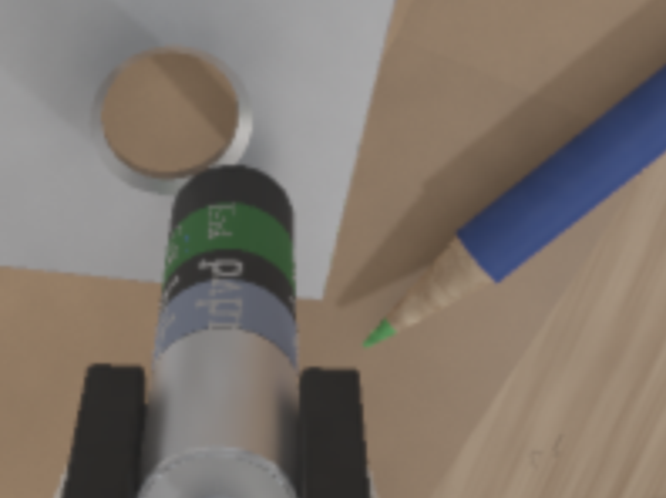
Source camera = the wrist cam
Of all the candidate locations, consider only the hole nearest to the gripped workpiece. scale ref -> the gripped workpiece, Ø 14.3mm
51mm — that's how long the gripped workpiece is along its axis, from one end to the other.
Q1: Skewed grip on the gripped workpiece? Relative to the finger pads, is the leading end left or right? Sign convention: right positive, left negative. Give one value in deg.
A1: 0.0
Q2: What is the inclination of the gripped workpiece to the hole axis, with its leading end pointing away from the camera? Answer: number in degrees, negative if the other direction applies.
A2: -1.1
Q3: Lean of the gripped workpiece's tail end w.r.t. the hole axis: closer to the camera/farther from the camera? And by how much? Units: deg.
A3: Farther, 1.1°
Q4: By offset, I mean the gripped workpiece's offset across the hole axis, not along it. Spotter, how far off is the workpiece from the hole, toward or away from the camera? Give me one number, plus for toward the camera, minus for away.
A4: -10.2 mm
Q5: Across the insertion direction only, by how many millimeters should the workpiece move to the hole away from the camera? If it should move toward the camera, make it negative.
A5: -10.2 mm
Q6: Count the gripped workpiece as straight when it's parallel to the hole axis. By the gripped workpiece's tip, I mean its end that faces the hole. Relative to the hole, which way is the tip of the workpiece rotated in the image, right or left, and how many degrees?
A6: Right, 8.3 degrees
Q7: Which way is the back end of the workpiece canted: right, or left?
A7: It's canted left.
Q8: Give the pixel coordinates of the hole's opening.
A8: (171, 122)
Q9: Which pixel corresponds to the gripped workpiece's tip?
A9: (232, 216)
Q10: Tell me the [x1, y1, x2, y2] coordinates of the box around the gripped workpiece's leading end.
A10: [171, 163, 293, 268]
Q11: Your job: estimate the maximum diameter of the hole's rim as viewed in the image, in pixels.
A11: 140 px
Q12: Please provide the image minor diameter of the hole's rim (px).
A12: 126 px
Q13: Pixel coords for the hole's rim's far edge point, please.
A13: (185, 182)
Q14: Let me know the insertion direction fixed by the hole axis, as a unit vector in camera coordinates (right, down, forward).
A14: [-0.12, -0.41, 0.90]
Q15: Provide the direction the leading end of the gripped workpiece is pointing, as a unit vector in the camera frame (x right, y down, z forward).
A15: [0.02, -0.46, 0.89]
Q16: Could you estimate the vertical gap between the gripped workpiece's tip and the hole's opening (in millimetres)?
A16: 7.2 mm
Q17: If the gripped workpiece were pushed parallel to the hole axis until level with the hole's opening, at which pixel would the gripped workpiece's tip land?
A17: (225, 189)
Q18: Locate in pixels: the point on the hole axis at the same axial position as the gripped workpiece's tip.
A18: (176, 147)
